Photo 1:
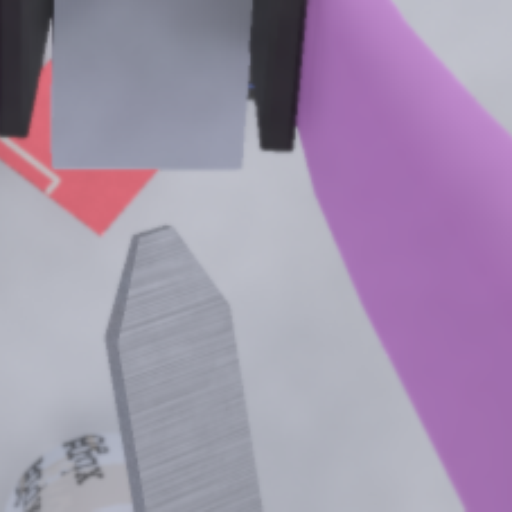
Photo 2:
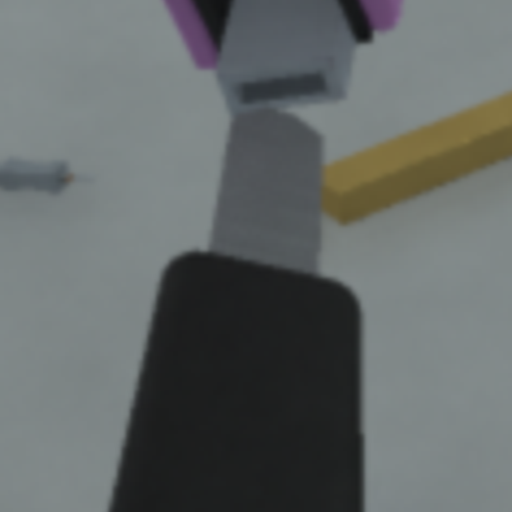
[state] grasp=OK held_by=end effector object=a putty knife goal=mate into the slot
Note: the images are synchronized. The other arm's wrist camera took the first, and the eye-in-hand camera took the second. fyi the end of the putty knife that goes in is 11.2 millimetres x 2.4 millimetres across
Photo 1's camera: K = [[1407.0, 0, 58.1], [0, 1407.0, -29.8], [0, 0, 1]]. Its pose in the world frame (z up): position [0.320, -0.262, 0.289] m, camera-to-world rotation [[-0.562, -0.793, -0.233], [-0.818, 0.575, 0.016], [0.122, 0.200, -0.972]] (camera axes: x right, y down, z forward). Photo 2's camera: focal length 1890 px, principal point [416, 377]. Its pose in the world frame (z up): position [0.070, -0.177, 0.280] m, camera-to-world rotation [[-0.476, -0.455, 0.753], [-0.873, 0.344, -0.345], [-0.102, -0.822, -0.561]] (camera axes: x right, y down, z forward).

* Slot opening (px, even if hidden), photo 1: [143, 151]
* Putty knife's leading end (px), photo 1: [153, 231]
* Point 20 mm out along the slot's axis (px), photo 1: [135, 347]
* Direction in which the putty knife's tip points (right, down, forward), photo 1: [-0.16, -0.98, -0.08]
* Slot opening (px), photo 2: [280, 88]
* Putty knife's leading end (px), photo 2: [278, 114]
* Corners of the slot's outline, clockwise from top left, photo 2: [231, 84], [322, 71], [329, 92], [238, 105]
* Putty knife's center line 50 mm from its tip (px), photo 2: [262, 271]
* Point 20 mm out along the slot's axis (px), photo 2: [259, 189]
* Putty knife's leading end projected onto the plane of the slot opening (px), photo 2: [285, 80]
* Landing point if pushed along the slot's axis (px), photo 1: [156, 158]
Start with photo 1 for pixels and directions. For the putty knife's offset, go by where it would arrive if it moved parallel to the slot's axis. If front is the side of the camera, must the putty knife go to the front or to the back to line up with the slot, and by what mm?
To the back, 1.1 mm.
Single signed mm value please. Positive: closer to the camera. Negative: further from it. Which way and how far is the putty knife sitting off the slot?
1.1
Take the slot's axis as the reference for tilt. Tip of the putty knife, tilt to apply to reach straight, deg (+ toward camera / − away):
17°
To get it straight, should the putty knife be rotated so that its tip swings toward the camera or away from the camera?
Toward the camera
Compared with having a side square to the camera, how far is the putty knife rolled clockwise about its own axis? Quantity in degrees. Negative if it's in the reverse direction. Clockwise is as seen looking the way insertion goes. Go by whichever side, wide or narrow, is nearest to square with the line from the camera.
28
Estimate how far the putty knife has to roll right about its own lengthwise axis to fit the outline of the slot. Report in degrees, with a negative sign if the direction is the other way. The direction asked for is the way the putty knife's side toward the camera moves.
-27
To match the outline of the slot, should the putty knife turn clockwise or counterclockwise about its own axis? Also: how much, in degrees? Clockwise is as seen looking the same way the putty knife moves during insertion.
Counterclockwise, 27 deg
